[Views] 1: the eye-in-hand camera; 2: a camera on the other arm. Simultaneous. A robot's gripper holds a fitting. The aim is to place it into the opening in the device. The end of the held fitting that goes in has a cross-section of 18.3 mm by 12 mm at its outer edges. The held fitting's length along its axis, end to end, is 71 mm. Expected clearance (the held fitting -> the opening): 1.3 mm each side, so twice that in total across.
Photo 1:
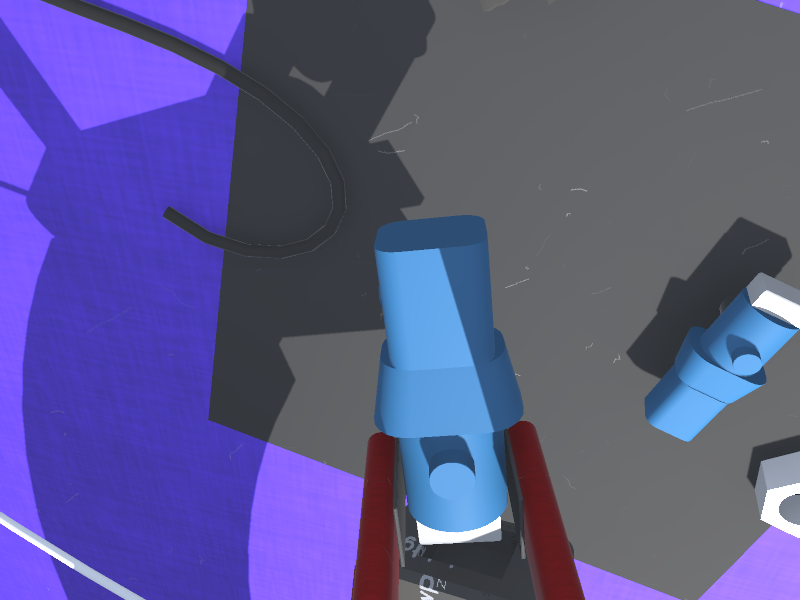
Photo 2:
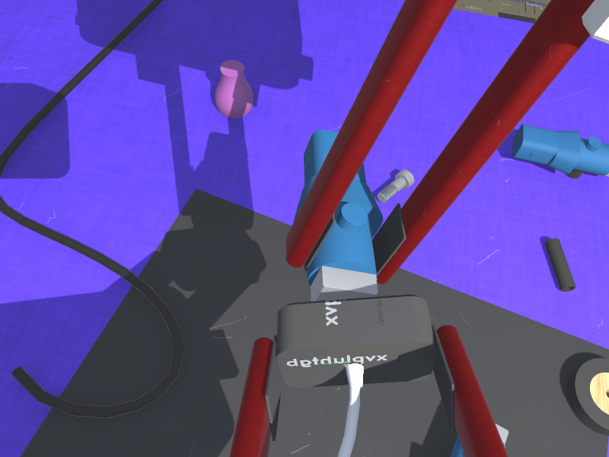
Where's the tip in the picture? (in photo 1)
(459, 524)

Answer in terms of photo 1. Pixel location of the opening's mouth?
(469, 544)

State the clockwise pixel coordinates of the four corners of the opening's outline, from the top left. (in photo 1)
(440, 513), (521, 534), (502, 579), (416, 554)

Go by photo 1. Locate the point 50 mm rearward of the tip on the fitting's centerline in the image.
(440, 332)

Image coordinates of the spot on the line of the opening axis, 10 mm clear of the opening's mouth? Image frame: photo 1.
(466, 511)

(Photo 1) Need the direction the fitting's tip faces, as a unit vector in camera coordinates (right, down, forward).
[0.11, 0.91, 0.40]

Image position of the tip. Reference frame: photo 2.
(344, 300)

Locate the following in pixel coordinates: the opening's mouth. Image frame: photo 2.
(350, 319)

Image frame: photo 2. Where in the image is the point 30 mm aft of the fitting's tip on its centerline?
(338, 227)

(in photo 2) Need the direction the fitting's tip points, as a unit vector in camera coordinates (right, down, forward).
[0.02, 0.77, -0.64]

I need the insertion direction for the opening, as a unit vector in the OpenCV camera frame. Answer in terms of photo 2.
[0.01, 0.77, -0.64]

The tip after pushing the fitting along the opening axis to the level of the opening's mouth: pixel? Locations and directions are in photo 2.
(345, 318)

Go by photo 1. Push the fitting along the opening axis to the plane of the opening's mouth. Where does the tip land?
(461, 546)

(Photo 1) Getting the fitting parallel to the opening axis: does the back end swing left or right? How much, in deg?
Right, 0.4°

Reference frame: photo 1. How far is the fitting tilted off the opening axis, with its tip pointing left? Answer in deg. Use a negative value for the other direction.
-0.4

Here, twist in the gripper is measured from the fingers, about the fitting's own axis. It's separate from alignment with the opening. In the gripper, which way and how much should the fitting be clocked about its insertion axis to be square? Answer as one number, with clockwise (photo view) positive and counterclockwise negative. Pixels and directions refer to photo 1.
-2.2°

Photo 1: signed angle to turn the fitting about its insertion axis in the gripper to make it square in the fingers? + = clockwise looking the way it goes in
-2.2°

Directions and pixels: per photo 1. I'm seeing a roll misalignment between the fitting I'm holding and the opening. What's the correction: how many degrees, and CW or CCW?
23.3° CW

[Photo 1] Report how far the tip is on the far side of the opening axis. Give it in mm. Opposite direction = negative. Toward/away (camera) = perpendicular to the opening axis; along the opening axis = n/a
-0.3

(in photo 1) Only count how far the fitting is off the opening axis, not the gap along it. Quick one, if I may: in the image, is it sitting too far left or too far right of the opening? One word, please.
left

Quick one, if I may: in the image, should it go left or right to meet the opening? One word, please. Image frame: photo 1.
right

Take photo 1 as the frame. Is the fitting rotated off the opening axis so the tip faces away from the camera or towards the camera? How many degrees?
0.0°
